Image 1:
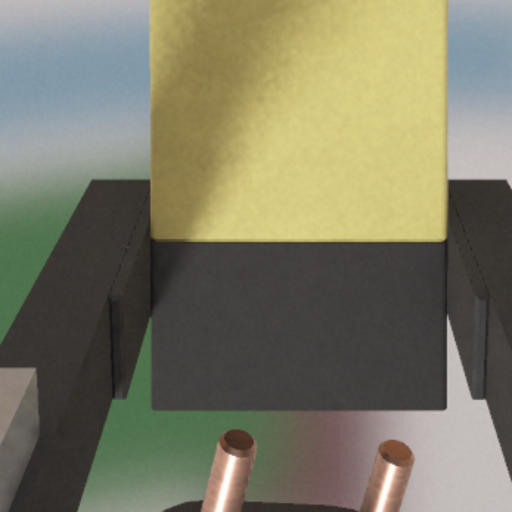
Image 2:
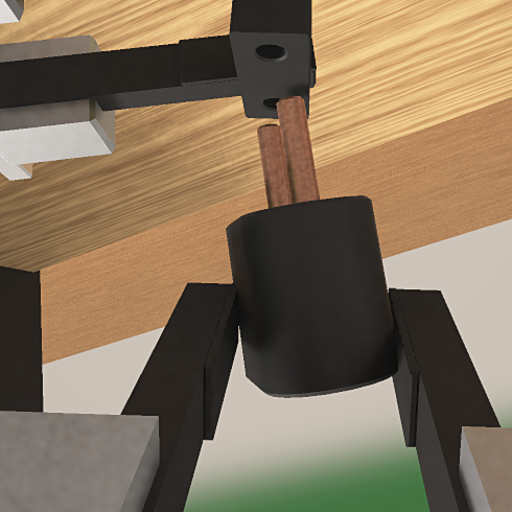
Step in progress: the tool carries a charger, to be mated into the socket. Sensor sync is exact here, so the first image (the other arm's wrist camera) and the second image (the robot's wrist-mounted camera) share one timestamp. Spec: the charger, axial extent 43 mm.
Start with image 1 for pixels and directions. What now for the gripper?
Tilt the charger's rear end 14 degrees to the right and 11 degrees toward the viewer, pivoting on its tip. Turn it 13 degrees anticlockwise, as seen from its rear end. Shift the charger 0.24 cm to the left and 0.13 cm toward the viewer. Then slide it straight in.
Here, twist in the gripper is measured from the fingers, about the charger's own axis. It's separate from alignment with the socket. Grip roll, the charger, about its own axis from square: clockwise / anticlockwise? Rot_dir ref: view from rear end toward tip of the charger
clockwise
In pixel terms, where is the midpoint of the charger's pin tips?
(320, 444)
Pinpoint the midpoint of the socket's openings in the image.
(299, 384)
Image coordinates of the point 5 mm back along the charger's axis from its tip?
(309, 481)
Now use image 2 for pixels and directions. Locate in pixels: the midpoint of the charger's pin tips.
(278, 113)
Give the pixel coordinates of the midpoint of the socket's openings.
(273, 81)
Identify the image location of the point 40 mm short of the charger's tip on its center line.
(315, 357)
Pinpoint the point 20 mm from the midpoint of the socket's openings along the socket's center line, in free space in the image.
(267, 188)
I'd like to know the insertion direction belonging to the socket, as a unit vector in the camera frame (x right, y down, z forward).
[0.03, -0.91, 0.41]
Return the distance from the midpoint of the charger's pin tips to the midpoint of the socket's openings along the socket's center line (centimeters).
0.75 cm
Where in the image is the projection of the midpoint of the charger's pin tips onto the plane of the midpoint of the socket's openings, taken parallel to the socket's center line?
(280, 74)
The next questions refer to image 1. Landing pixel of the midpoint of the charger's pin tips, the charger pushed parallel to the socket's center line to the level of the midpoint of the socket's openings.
(320, 379)
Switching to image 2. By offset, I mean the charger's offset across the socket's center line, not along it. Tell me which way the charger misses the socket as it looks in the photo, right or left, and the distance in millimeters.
Right, 1.1 millimeters
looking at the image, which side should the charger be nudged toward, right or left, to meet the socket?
left
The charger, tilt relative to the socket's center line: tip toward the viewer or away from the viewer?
toward
